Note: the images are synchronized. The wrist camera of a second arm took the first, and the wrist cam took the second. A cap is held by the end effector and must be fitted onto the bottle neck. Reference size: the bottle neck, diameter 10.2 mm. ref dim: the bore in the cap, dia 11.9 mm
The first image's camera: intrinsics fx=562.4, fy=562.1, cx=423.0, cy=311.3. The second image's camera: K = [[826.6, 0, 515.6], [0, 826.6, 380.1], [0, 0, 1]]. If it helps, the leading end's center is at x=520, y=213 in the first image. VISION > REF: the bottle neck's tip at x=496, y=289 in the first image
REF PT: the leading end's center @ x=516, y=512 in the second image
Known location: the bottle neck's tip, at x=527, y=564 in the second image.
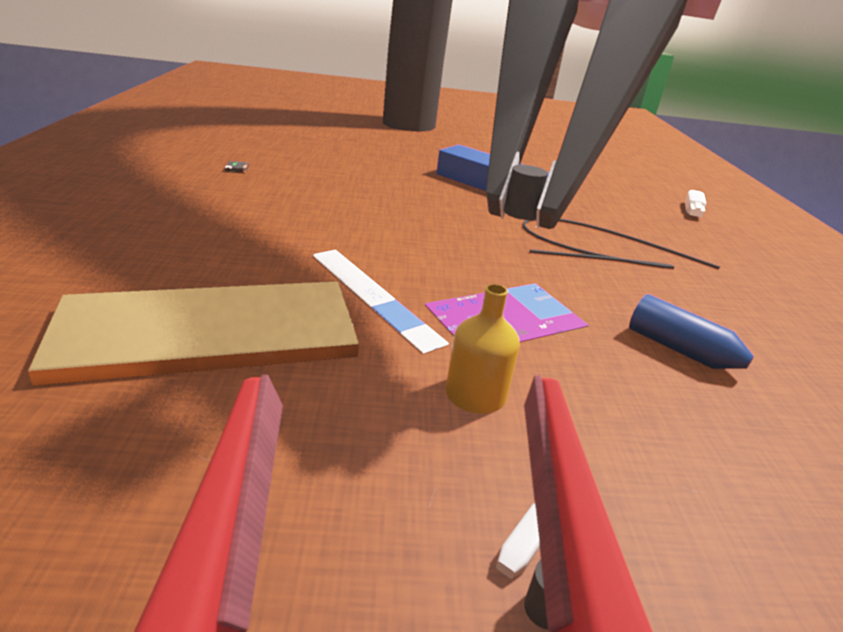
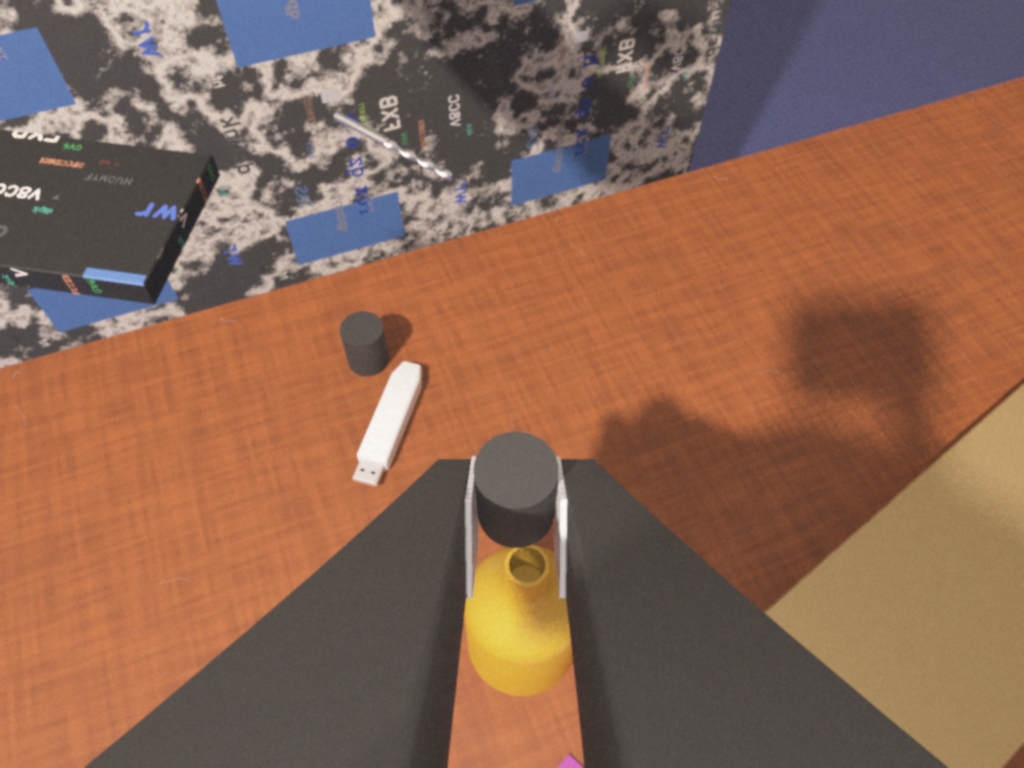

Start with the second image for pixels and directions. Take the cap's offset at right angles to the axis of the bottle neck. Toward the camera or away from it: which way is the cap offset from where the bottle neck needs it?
Toward
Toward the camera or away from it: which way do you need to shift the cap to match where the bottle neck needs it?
Away
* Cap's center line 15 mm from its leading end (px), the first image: x=528, y=178
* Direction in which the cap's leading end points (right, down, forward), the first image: [-0.12, 0.85, 0.51]
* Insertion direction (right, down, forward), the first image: [-0.11, 0.85, 0.52]
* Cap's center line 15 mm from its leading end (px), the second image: x=516, y=477
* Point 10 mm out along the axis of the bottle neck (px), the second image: x=528, y=548
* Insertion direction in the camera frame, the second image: [-0.01, 0.55, 0.84]
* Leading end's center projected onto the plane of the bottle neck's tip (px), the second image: x=513, y=577
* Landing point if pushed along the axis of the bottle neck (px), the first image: x=504, y=288
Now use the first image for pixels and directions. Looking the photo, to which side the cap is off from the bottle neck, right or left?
Right
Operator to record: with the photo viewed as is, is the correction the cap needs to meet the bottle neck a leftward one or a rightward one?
Leftward
